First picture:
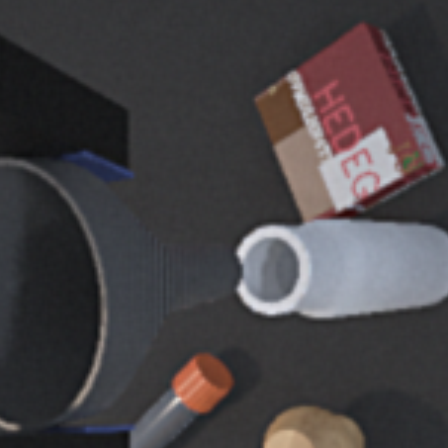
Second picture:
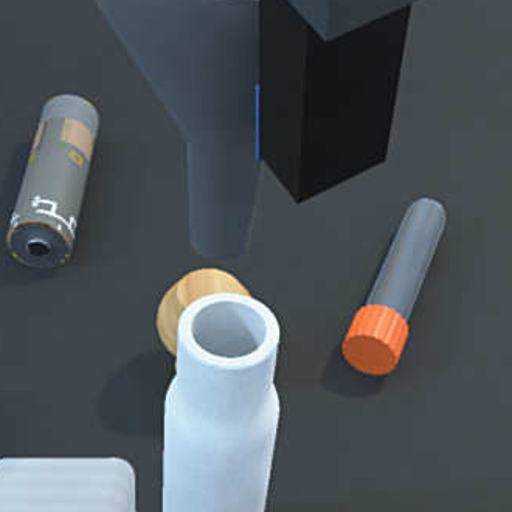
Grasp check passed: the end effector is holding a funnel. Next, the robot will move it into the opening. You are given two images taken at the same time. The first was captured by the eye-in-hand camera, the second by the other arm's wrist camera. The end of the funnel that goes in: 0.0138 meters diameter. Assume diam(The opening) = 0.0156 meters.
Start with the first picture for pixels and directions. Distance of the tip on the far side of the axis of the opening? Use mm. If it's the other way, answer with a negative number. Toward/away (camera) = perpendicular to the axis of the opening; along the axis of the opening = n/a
-4

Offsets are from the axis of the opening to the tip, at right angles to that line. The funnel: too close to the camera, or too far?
Too close

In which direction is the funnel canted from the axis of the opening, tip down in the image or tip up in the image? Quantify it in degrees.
up, 3 degrees

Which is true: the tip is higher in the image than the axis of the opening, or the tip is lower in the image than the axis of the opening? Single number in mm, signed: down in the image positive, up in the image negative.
0

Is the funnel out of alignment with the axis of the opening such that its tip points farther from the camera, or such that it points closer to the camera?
closer

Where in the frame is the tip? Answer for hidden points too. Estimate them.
(221, 271)

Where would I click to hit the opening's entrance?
(270, 270)

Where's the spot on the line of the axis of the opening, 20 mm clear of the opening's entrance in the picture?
(223, 271)

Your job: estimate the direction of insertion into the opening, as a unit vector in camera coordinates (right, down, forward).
[0.67, -0.11, 0.74]

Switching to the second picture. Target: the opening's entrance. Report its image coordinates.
(228, 328)

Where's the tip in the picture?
(219, 241)

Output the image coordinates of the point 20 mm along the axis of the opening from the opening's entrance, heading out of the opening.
(234, 259)

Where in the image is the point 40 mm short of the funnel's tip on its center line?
(235, 47)

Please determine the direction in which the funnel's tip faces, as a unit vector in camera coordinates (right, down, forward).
[-0.07, 0.75, 0.66]

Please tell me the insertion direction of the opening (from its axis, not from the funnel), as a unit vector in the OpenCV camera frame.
[-0.06, 0.70, 0.71]

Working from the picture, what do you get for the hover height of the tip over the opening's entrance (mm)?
26 mm

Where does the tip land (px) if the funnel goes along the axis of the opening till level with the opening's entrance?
(213, 334)

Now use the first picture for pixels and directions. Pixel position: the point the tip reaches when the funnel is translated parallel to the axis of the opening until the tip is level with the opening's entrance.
(283, 269)

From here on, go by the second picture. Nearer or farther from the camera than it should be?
nearer

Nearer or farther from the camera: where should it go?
farther
